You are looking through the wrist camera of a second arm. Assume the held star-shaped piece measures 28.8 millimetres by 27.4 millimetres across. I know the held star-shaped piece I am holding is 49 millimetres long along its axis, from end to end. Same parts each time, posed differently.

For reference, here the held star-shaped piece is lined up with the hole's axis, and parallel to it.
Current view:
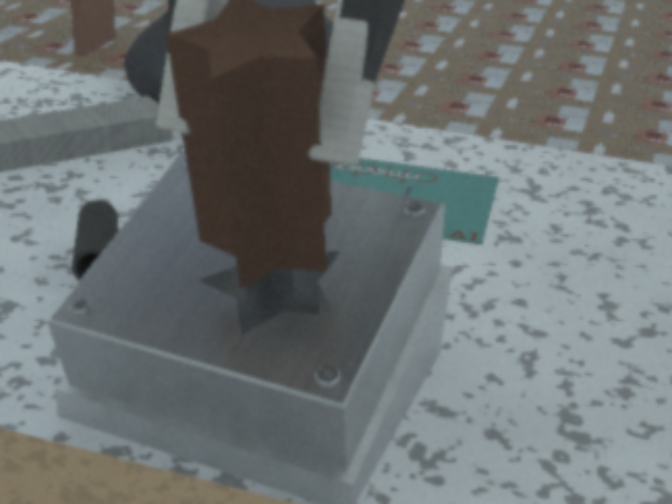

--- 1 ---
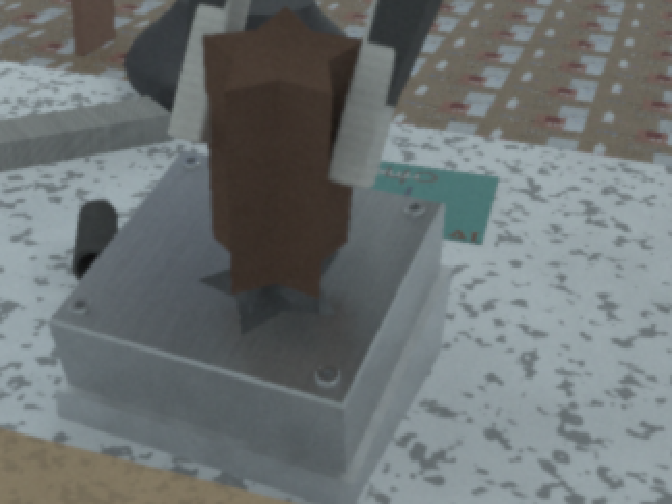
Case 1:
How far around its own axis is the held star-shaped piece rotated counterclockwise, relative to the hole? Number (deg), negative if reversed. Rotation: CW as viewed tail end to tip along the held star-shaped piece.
-15.6
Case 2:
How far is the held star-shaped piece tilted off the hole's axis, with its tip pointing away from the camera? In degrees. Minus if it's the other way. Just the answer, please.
+1.9
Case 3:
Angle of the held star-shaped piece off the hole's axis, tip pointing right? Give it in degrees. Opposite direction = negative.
-4.4
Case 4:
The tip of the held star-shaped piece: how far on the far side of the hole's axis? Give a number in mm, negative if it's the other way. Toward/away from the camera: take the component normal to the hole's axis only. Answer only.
-2
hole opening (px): (274, 281)
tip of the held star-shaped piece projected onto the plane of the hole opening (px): (281, 286)
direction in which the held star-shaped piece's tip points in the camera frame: [0.02, 0.67, 0.74]

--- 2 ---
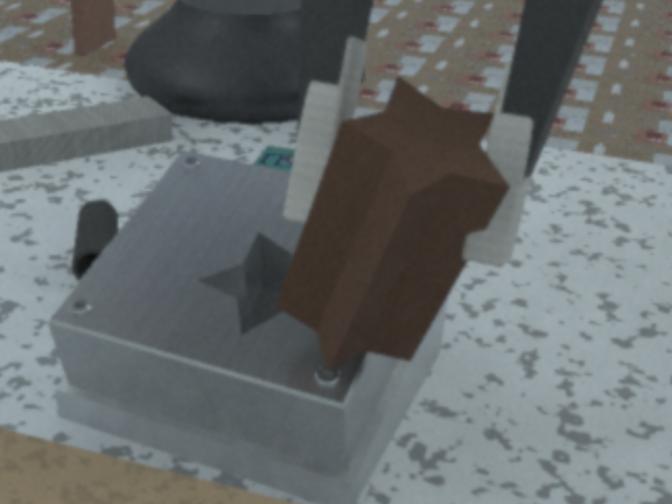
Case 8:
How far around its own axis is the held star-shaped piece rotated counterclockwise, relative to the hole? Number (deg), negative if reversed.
+5.6
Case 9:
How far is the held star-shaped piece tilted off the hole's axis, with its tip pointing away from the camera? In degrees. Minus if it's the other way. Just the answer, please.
+6.4
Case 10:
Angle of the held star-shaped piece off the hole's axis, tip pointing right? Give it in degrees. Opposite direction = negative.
-16.5
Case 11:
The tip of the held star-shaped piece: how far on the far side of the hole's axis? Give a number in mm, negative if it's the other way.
-17
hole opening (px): (274, 281)
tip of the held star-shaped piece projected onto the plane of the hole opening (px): (349, 334)
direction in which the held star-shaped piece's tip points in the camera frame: [-0.19, 0.60, 0.78]

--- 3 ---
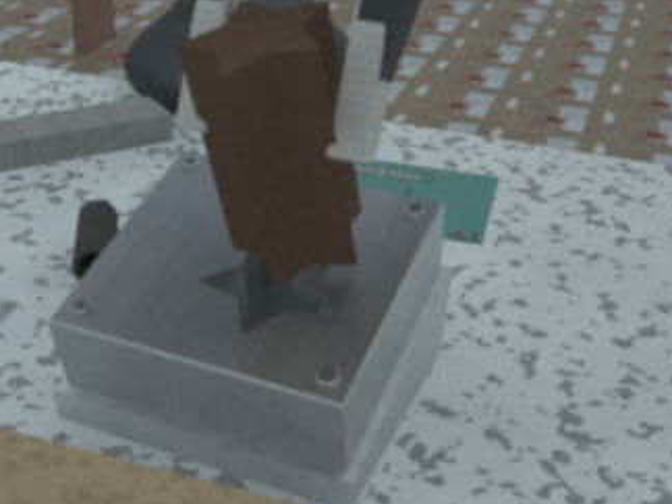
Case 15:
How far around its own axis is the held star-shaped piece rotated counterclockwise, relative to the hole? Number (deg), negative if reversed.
0.0
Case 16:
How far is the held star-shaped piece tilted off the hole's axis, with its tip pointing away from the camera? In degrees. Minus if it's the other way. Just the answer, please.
-3.2
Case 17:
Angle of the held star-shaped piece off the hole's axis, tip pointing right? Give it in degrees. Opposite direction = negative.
+6.5
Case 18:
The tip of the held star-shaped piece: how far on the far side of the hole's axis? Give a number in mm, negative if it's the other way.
+2
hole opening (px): (274, 281)
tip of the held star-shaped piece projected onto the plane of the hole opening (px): (304, 272)
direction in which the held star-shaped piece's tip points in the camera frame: [0.21, 0.71, 0.67]

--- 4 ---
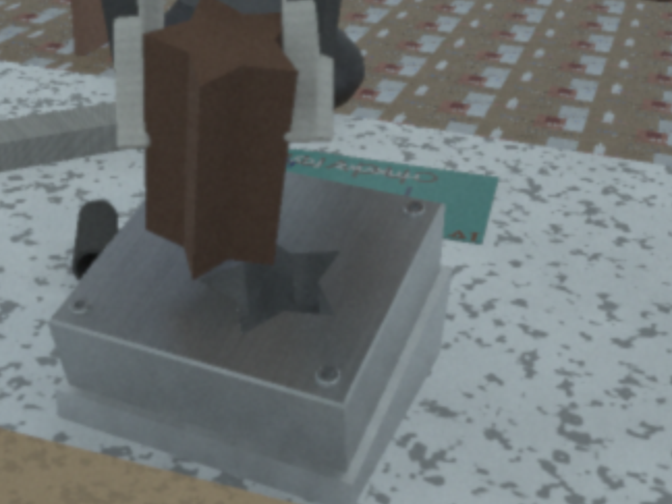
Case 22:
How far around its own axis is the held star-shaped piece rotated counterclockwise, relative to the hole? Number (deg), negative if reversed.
+7.1
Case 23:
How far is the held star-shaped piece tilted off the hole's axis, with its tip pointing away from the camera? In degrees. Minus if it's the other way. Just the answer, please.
+4.7
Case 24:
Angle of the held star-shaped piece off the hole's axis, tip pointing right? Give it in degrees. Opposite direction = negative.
-8.6
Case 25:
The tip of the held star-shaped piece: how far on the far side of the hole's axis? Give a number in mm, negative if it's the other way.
+7
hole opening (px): (274, 281)
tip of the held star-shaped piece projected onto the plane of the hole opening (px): (221, 267)
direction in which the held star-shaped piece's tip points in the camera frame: [-0.06, 0.64, 0.77]

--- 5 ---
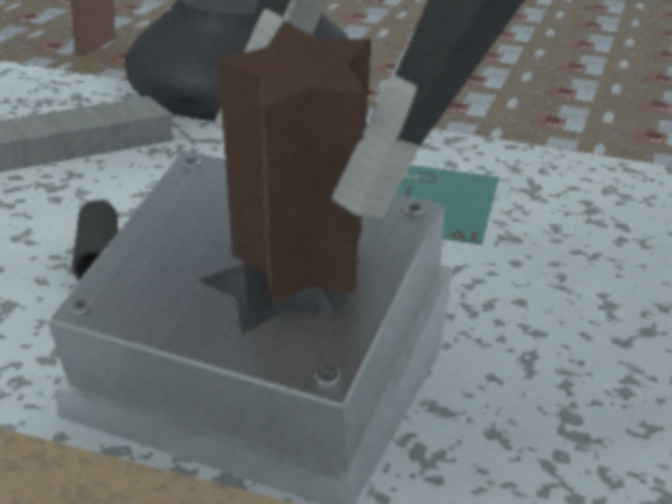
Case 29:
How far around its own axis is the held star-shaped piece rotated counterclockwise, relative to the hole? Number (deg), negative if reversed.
-1.3
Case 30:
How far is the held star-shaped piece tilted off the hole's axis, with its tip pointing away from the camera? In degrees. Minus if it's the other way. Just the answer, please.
+0.6
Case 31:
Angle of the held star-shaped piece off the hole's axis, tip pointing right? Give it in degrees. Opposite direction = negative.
-2.6
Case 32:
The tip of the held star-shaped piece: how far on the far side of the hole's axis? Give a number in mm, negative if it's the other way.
+2
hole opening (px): (274, 281)
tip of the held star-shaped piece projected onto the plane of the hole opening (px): (302, 272)
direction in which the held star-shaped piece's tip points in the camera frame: [0.05, 0.68, 0.73]

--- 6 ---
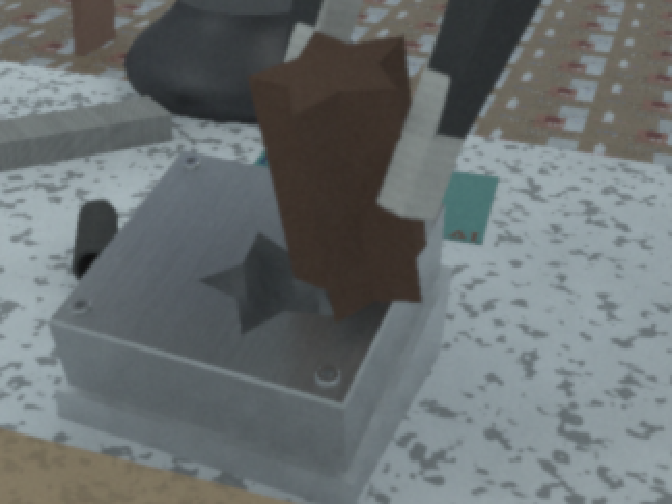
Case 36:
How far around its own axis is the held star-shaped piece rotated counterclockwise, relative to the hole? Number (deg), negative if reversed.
-3.2
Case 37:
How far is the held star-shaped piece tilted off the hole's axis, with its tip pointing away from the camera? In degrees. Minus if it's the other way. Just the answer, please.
-2.9
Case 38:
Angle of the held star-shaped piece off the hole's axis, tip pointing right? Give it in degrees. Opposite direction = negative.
+6.7
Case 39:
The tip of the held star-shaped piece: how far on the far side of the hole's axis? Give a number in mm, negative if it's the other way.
-5
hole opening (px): (274, 281)
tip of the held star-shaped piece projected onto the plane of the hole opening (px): (365, 293)
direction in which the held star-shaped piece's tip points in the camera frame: [0.21, 0.71, 0.67]

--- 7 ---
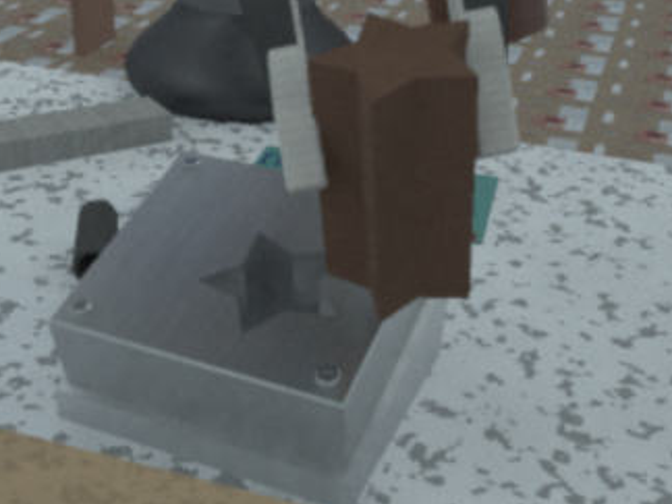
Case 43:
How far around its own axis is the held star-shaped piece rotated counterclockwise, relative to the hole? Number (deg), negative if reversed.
+2.7
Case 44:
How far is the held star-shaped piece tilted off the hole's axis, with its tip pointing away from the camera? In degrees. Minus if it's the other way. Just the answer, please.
-1.0
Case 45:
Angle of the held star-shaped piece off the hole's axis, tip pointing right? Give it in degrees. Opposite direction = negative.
+2.2
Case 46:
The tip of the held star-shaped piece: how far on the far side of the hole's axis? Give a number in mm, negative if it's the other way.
-11
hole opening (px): (274, 281)
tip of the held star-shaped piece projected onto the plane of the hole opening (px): (401, 311)
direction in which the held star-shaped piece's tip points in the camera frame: [0.14, 0.70, 0.70]
